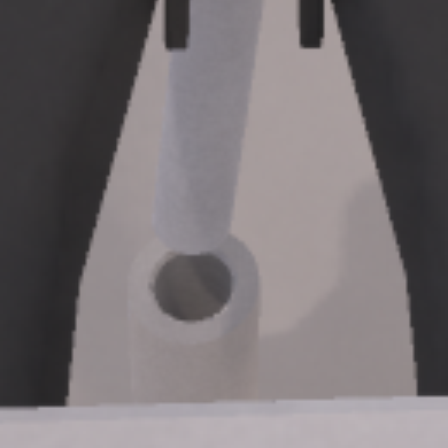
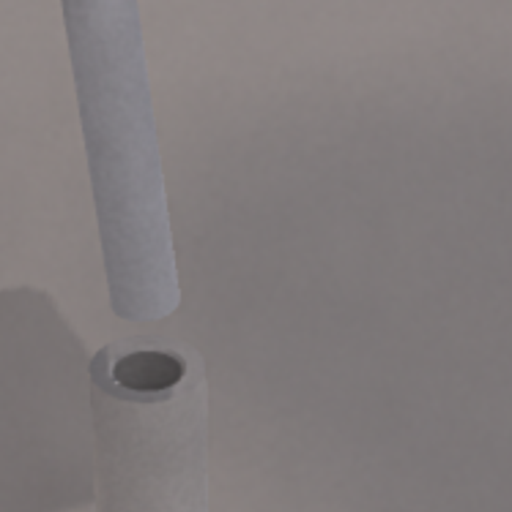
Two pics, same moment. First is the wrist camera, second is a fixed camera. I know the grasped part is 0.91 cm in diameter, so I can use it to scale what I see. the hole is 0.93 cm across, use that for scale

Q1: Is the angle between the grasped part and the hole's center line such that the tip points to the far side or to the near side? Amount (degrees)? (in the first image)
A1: far side, 1°
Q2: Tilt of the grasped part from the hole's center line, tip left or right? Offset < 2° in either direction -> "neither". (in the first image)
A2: left
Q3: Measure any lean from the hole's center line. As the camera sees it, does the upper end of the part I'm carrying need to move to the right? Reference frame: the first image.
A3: No
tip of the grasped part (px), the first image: [191, 219]
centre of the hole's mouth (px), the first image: [193, 282]
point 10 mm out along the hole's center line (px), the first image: [192, 223]
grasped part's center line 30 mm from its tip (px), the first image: [217, 25]
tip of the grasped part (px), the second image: [145, 301]
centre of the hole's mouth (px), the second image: [147, 367]
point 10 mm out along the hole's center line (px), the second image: [145, 305]
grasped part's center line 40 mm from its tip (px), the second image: [104, 37]
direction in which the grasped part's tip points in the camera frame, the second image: [0.16, 0.86, 0.48]
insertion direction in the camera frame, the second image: [0.06, 0.88, 0.47]
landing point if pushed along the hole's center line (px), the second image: [147, 367]
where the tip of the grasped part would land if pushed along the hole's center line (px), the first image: [193, 282]
